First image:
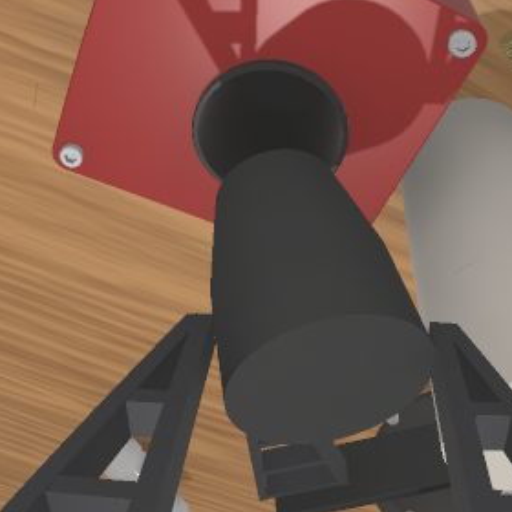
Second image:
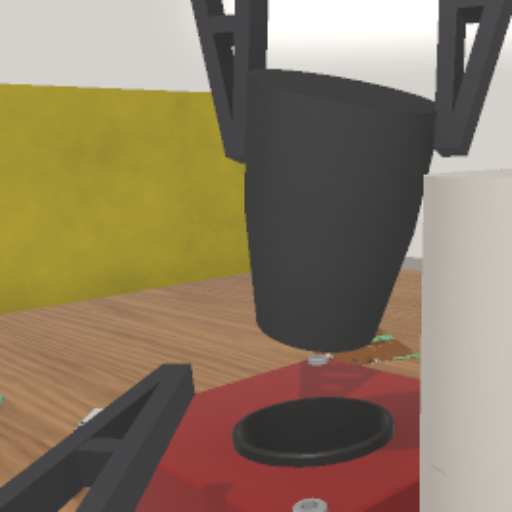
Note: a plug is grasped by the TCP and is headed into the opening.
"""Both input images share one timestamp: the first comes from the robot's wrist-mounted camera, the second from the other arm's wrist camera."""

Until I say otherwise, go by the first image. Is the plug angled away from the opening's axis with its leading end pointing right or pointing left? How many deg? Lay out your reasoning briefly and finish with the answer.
Leading end at (276, 199)
30 mm back along its center line: (309, 311)
If it were straight, that would be at (263, 299)
The difference has a component of 48.4 px right
At about 5.93 px/mm, that's 48.4 / 5.93 = 8.2 mm
Its tail end leans asin(8.2 / 30) = 16° that way, so its leading end points left
So: left, 16°
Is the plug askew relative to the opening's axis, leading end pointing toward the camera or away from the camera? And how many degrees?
toward, 4°
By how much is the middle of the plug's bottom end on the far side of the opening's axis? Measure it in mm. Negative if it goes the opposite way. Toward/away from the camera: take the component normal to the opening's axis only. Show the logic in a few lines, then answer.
The first image: leading end at (276, 199), opening at (269, 136)
The second image: leading end at (316, 324), opening at (313, 422)
Let g be the gap along the axis, d the offset away from the first image's camera, and s the offset to the right in the first image
s ≈ 3.6 mm
In the first image it looks 12.1 mm out along the axis: 0.49 g + 0.87 d - 0.02 s = 12.1
In the second image it looks 20.2 mm out along the axis: 0.93 g - 0.29 d - 0.21 s = 20.2
Solving: g = 22.9 mm, d = 1.1 mm
So: +1.1
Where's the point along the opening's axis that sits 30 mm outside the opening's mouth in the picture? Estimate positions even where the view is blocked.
(255, 212)
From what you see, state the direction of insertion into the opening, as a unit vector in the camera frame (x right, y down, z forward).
[0.02, -0.69, 0.72]
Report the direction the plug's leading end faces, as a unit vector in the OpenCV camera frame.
[-0.23, -0.76, 0.61]
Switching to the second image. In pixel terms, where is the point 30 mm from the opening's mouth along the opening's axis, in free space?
(302, 288)
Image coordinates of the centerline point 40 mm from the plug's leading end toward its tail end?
(342, 124)
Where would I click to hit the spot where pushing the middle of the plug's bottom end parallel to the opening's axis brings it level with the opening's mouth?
(324, 427)
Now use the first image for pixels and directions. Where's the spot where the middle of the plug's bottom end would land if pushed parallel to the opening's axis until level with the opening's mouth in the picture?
(284, 143)
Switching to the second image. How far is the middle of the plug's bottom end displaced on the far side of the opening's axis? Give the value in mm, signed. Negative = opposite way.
-3.1
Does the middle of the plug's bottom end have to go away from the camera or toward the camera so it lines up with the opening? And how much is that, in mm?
away, 3.1 mm
